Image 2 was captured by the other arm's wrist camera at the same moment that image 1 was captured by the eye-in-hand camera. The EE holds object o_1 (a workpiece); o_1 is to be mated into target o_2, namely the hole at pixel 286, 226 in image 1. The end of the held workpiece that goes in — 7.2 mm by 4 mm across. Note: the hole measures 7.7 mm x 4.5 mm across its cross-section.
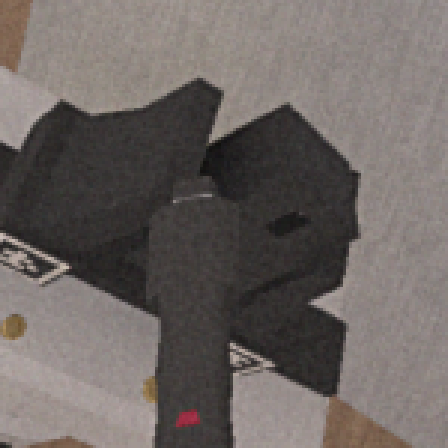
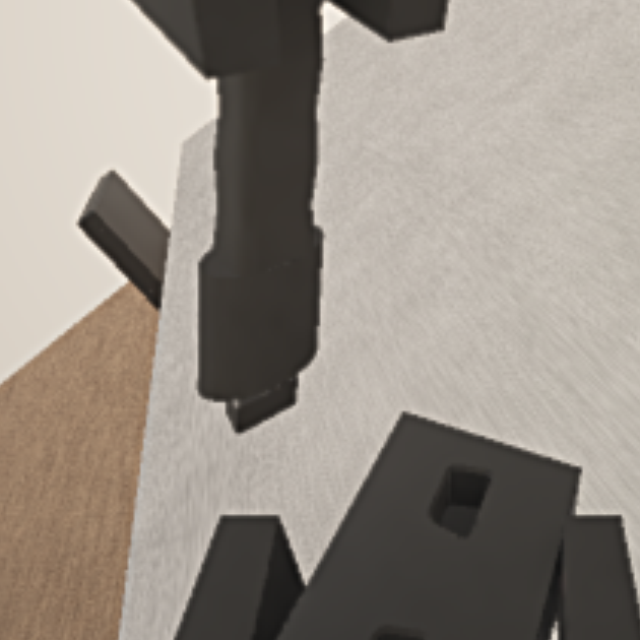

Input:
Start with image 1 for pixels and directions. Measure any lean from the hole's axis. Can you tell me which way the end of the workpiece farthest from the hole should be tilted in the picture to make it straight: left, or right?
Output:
Left
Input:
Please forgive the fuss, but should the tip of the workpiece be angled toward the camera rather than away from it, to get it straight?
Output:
Yes
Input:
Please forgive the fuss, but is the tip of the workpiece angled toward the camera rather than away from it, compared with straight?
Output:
No
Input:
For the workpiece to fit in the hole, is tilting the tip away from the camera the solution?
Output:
No
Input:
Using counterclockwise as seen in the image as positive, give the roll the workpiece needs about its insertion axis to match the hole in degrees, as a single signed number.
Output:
27
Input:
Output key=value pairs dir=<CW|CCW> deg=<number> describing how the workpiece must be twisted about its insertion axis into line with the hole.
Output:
dir=CCW deg=27
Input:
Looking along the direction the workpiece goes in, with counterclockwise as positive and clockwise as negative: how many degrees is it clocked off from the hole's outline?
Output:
-27°
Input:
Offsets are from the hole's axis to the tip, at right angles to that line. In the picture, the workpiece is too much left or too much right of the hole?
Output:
Too much left
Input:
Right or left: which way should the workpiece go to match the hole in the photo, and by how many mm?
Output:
Right, 15.1 mm
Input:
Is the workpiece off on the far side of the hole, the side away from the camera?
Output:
No
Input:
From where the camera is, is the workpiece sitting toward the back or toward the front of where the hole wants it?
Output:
front
